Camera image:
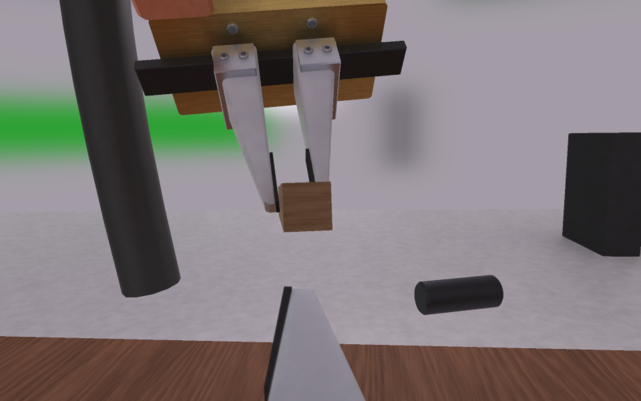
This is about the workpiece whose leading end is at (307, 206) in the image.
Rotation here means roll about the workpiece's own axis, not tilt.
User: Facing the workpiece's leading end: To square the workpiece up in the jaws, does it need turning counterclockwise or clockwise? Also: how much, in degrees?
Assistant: 4° counterclockwise
